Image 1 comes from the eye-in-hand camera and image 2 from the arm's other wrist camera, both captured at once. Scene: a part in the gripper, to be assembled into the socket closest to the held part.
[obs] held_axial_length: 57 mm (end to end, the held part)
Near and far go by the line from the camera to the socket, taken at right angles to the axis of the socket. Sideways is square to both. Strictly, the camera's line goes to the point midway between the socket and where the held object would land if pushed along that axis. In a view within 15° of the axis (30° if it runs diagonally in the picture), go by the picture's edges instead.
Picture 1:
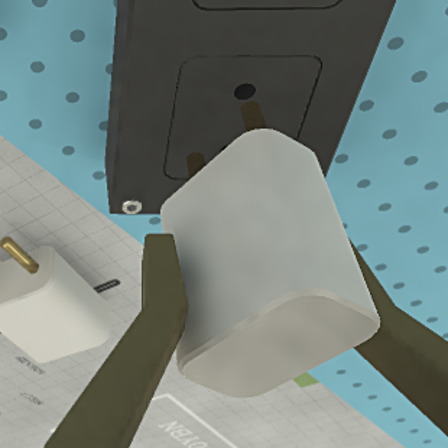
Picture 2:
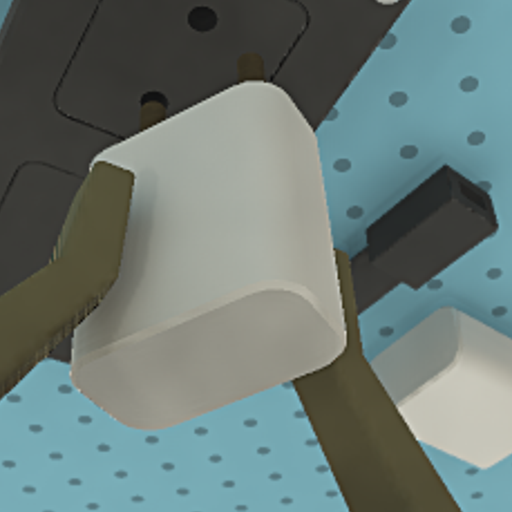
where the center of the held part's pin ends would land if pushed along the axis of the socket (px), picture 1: (218, 122)
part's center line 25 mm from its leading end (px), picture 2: (203, 189)
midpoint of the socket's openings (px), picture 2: (177, 62)

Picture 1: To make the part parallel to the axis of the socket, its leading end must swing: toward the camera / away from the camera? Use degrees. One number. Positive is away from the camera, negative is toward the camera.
-1

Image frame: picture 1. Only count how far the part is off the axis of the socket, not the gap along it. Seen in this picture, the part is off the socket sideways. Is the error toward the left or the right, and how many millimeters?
Toward the left, 4.1 mm

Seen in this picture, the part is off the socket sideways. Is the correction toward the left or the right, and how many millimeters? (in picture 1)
Toward the right, 4.1 mm
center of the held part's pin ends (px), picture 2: (200, 86)
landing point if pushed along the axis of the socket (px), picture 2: (201, 72)
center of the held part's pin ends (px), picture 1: (221, 133)

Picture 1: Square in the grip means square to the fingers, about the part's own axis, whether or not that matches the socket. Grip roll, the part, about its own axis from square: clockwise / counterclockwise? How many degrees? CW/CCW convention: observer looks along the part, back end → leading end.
32° clockwise
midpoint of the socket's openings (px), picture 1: (236, 122)
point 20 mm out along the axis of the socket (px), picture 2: (171, 137)
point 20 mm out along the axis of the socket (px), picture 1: (257, 181)

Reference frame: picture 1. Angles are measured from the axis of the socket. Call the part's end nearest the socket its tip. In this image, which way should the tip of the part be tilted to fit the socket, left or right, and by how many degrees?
Left, 3 degrees

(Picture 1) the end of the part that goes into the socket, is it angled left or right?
right
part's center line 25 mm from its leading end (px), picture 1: (240, 211)
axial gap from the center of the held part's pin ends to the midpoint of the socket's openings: 3.9 mm
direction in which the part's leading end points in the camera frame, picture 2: [-0.08, -0.70, 0.71]

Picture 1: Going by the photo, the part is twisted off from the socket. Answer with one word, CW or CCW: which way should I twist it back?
CCW

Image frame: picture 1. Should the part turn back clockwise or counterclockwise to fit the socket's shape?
counterclockwise

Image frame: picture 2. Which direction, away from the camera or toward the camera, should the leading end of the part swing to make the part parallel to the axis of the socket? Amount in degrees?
1° away
